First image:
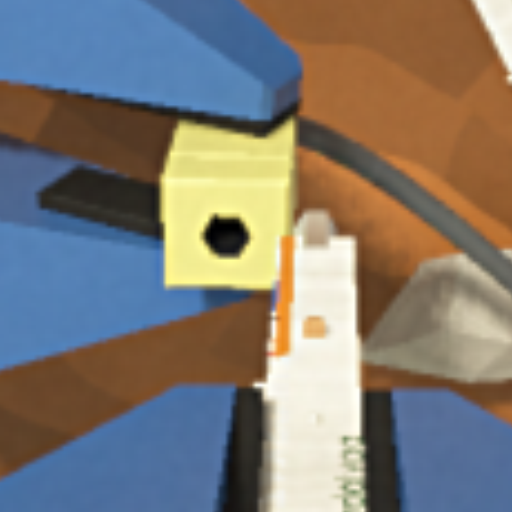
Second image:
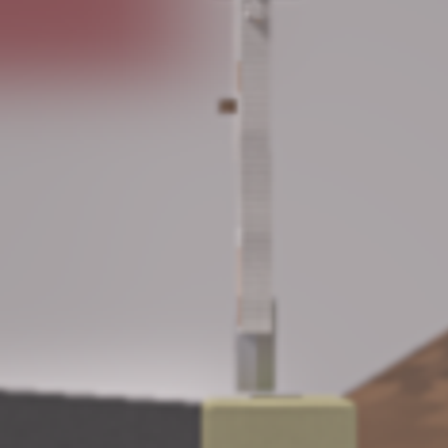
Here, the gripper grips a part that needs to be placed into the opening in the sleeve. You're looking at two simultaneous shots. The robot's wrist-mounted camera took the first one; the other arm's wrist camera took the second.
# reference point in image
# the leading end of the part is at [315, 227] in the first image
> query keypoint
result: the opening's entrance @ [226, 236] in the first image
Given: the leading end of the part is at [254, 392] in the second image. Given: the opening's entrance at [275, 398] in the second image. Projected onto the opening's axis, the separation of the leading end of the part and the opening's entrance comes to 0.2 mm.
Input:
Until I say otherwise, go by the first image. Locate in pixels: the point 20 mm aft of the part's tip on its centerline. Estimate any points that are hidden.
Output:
[314, 326]

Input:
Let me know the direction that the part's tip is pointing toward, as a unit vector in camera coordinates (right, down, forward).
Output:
[0.05, -0.41, 0.91]

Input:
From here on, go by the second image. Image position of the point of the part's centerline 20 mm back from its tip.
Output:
[253, 155]

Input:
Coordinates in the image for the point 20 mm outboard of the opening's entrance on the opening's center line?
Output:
[273, 140]

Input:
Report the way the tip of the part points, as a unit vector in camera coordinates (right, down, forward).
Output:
[0.01, 1.00, 0.05]

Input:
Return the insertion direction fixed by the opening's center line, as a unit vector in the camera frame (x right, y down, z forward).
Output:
[0.01, 1.00, 0.07]

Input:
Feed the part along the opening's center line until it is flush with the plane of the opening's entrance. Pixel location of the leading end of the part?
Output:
[254, 394]

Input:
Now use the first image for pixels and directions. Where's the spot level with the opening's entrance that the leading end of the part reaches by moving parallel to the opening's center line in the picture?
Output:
[315, 226]

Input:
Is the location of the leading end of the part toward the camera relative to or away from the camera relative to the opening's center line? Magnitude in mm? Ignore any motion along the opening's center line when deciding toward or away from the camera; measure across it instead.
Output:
1.9 mm toward

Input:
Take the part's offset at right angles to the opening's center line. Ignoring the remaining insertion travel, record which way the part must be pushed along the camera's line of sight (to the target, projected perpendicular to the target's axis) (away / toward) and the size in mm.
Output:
Away, 1.9 mm

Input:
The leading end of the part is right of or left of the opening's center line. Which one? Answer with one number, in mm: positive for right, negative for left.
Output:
8.1

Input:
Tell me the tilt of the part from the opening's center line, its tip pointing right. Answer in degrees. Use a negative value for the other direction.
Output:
-1

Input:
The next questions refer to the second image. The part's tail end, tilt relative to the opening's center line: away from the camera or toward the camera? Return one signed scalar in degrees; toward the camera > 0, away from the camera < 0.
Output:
-1

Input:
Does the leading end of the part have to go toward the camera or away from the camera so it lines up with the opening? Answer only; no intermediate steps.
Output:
Toward

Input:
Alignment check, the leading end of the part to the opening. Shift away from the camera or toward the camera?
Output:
Toward
